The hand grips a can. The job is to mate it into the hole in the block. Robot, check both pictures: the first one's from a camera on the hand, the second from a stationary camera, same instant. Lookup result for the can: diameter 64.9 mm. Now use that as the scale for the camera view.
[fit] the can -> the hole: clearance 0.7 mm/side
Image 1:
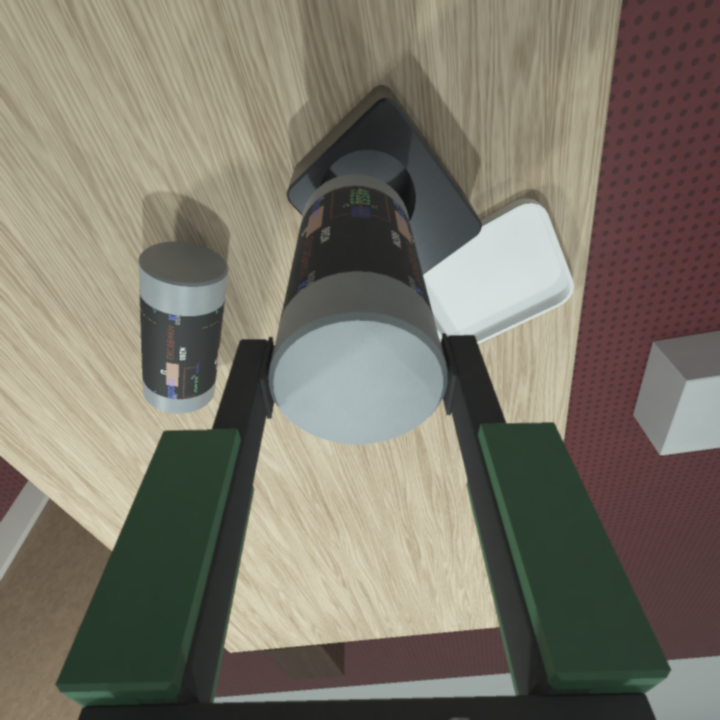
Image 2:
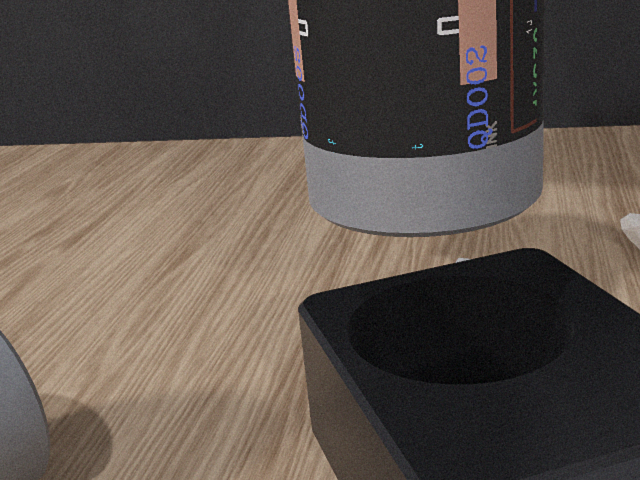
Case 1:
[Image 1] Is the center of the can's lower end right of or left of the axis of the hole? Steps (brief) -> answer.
Leading end at (355,228), hole at (367,202)
Gap along the axis ≈ 40.5 mm
Pushed straight in, it lands at (354,203)
Its miss has a component of 12.4 px left
Scale that way ≈ 1.48 px/mm
Offset = 12.4 / 1.48 = 8.4 mm
=> Left

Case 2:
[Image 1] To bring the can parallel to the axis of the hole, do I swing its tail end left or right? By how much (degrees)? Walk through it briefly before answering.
Leading end at (355,228)
50 mm back along its center line: (356,267)
If it were straight, that would be at (356,267)
The difference has a component of 0.0 px left
At about 1.92 px/mm, that's 0.0 / 1.92 = 0.0 mm
Its tail end leans asin(0.0 / 50) = 0° that way
=> 0 degrees
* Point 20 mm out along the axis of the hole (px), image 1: (367,213)
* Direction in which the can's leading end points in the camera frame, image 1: [-0.02, -0.64, 0.77]
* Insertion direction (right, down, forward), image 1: [-0.02, -0.64, 0.77]
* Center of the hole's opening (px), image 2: (457,323)
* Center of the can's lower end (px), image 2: (423,195)
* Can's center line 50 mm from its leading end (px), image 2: (415,14)
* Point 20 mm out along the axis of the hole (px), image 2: (455,262)
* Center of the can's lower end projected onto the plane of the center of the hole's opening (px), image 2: (430,321)
